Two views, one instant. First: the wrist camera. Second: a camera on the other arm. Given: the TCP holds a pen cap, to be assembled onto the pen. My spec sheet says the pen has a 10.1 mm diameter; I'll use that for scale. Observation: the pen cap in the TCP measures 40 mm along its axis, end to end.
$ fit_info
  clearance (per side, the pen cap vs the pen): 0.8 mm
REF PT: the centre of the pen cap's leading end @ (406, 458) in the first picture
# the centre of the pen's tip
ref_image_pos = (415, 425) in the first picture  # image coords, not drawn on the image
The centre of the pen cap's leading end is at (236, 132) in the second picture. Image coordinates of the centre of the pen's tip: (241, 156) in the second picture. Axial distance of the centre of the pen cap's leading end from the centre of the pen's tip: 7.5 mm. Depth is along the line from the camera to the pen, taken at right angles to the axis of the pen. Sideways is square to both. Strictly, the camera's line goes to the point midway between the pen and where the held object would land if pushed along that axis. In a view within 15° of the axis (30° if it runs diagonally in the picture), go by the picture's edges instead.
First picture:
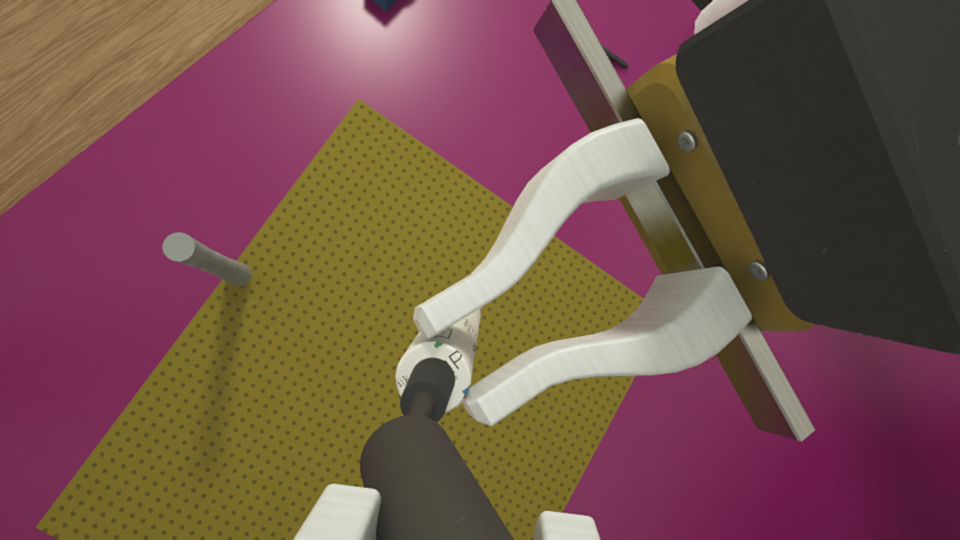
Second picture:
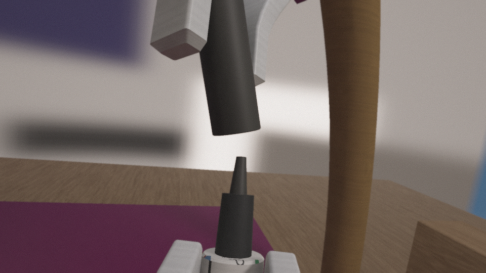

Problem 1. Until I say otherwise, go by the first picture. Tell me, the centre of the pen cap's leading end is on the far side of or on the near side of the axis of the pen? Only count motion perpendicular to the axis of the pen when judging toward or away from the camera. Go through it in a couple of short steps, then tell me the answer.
The first picture: leading end at (406, 458), pen at (415, 425)
The second picture: leading end at (236, 132), pen at (241, 156)
Let g be the gap along the axis, d the offset away from the first picture's camera, and s the offset to the right in the first picture
s ≈ 0.6 mm
In the first picture it looks 5.2 mm out along the axis: 0.4 g + 0.92 d - 0.01 s = 5.2
In the second picture it looks 7.2 mm out along the axis: 0.99 g - 0.09 d + 0.07 s = 7.2
Solving: g = 7.5 mm, d = 2.4 mm
=> Far side
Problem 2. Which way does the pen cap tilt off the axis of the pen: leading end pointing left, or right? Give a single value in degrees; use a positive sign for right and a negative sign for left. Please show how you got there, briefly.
Leading end at (406, 458)
20 mm back along its center line: (438, 532)
If it were straight, that would be at (379, 530)
The difference has a component of 56.3 px right
At about 8.04 px/mm, that's 56.3 / 8.04 = 7.0 mm
Its rear end leans asin(7.0 / 20) = 20° that way, so its leading end points left
=> -20
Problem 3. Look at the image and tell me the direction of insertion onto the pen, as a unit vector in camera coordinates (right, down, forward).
[0.02, -0.11, 0.99]
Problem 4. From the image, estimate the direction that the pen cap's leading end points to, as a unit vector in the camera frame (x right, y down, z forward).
[-0.34, -0.15, 0.93]
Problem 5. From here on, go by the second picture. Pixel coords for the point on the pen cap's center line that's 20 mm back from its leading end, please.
(226, 65)
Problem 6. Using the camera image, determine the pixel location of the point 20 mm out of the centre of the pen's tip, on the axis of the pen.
(246, 91)
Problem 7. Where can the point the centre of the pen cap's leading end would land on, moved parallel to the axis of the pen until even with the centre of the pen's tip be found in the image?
(234, 156)
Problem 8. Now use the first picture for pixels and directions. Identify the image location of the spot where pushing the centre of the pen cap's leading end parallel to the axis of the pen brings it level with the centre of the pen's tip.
(413, 438)
